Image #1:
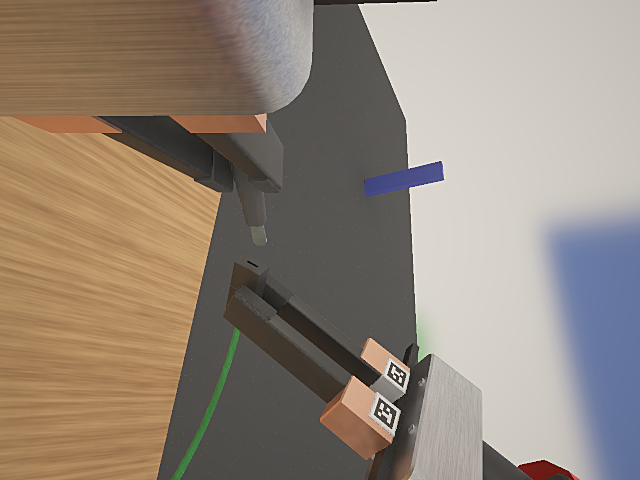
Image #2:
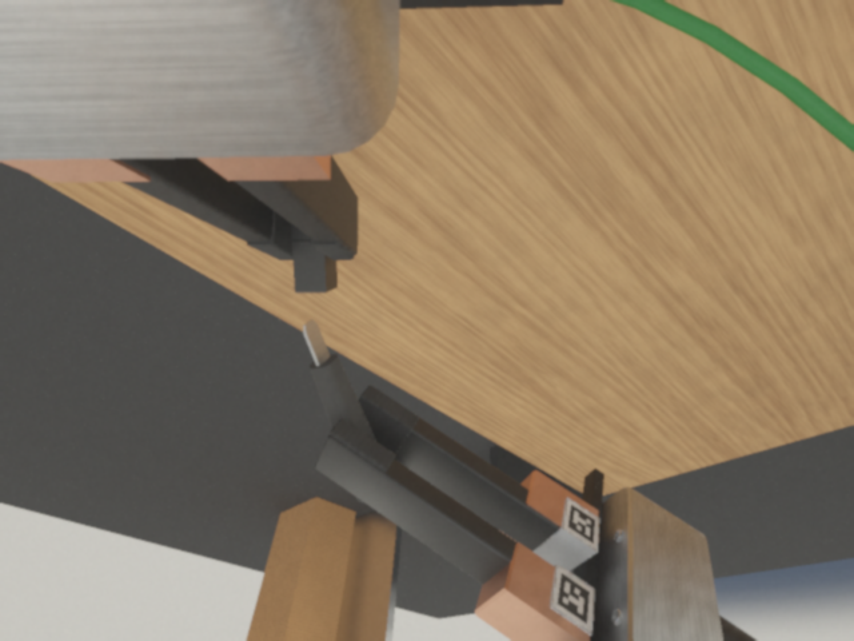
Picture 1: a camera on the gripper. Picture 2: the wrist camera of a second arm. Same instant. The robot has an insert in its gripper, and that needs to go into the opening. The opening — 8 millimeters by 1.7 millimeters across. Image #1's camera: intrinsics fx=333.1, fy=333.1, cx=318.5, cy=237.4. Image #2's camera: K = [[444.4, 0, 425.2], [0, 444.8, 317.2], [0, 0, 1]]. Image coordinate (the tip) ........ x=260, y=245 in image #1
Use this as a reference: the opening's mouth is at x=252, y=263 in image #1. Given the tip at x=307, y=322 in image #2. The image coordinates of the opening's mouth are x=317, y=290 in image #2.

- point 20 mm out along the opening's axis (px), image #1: x=258, y=236
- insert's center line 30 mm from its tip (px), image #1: x=252, y=202
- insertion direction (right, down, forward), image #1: [-0.27, 0.82, 0.50]
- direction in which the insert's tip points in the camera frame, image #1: [0.03, 0.78, 0.63]
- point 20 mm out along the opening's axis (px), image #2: x=319, y=340
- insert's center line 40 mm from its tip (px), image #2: x=342, y=406
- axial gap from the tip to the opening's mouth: 12.4 mm
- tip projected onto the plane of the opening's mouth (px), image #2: x=306, y=290
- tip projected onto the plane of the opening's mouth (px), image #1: x=256, y=261
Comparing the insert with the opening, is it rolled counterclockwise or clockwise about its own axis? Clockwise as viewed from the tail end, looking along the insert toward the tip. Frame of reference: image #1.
counterclockwise
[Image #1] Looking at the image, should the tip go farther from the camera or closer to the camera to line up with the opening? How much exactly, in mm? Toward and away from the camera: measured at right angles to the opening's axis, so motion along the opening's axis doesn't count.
closer, 3.5 mm
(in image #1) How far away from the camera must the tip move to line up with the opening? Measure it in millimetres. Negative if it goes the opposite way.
-3.5
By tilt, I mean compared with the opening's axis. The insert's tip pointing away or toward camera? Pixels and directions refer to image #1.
away
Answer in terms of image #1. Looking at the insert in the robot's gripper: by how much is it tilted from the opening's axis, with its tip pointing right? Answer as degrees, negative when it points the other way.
18
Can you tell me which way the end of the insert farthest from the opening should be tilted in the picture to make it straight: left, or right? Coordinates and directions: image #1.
Right
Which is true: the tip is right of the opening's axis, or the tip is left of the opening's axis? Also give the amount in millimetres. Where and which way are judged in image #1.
right, 2.3 mm
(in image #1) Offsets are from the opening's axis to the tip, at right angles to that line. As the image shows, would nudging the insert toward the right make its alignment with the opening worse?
Yes
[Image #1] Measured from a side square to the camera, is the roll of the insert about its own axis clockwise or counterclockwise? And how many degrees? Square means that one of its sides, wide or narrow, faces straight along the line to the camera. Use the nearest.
Can't tell exactly from this view: probably between 33° clockwise and 2° clockwise. I'd look again from closer, or from another side.
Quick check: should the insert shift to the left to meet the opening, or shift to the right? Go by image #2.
It should shift to the right.
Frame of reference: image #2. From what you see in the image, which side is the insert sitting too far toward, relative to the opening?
The left
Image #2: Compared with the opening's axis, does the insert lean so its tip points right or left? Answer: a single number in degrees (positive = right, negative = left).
-18
